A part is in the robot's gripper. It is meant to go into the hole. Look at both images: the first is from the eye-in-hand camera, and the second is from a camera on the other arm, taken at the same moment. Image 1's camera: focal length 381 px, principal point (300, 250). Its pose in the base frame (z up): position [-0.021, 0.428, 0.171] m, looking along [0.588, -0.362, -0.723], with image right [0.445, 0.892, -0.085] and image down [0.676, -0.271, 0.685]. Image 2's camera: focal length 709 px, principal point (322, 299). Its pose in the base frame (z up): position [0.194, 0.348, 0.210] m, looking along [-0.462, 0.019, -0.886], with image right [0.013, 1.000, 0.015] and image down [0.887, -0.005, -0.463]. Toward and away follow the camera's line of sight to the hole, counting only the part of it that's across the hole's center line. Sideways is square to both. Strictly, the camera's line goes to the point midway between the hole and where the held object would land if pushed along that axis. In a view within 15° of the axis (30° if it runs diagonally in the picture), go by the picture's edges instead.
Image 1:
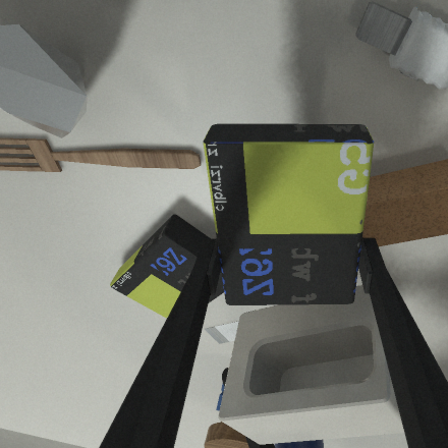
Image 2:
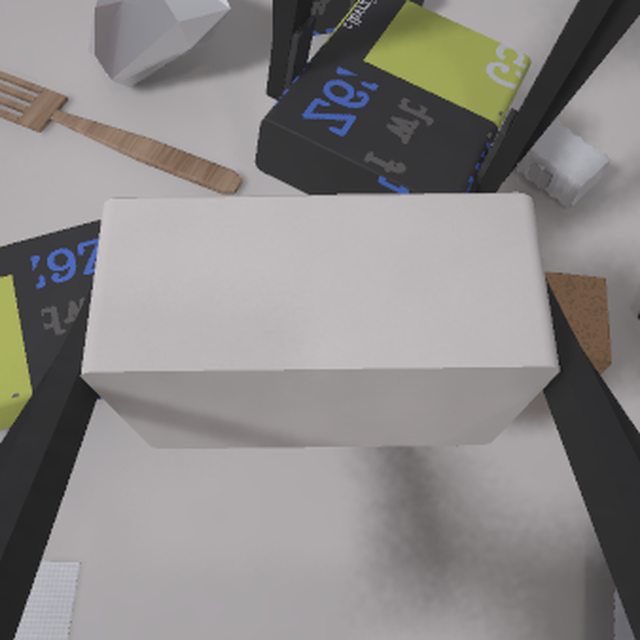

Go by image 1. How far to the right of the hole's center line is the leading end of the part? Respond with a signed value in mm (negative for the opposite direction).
14

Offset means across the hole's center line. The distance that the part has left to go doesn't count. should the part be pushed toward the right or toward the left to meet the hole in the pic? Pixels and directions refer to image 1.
toward the left

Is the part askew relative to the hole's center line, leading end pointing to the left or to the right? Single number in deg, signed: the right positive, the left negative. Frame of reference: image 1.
-28

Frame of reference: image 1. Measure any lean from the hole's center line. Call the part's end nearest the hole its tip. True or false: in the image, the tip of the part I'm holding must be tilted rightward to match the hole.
True

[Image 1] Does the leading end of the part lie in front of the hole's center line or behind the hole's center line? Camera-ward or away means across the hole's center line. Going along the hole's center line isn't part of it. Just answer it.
Behind

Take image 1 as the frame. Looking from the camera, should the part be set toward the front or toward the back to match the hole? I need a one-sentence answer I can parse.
It should be set toward the front.

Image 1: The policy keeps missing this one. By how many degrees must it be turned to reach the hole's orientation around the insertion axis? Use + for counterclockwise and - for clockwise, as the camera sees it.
-9°

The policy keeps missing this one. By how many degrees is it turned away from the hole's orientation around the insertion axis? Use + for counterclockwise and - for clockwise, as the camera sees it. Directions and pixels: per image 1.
9°

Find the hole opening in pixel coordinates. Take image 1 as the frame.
(306, 358)

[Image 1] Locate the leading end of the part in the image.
(290, 290)

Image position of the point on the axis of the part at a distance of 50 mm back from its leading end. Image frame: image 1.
(289, 184)

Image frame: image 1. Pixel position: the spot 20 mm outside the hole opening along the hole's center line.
(285, 336)

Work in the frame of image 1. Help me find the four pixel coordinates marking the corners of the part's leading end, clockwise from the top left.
(231, 277), (348, 276), (354, 304), (226, 305)

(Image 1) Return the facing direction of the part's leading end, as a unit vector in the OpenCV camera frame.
[-0.01, 0.81, 0.58]

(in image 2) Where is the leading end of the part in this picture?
(349, 189)

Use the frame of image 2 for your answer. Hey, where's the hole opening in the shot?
(336, 251)

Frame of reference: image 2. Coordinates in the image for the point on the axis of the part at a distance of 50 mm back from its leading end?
(419, 79)

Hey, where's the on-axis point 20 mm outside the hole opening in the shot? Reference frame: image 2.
(334, 173)

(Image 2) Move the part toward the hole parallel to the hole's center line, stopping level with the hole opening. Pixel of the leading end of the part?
(353, 286)

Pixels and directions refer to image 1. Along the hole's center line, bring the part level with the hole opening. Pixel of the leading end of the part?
(316, 322)
